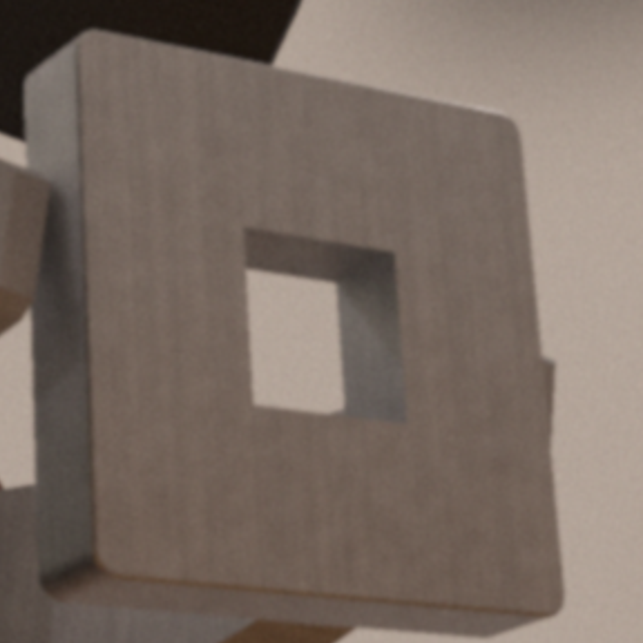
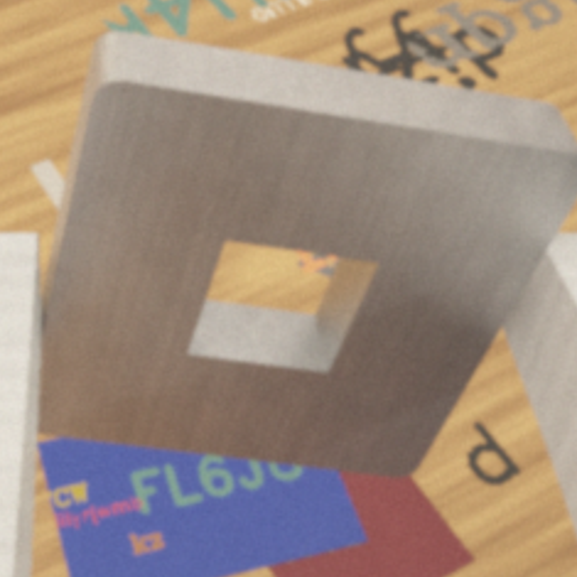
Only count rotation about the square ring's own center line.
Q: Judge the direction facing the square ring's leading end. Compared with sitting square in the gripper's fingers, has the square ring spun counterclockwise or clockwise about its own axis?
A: Counterclockwise
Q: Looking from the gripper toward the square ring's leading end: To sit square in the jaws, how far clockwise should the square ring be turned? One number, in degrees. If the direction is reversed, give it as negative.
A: -10.4
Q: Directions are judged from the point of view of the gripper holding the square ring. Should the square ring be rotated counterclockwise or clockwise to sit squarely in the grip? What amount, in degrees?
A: Counterclockwise, 10.4°
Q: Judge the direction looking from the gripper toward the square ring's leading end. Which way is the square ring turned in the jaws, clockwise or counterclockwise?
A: Clockwise
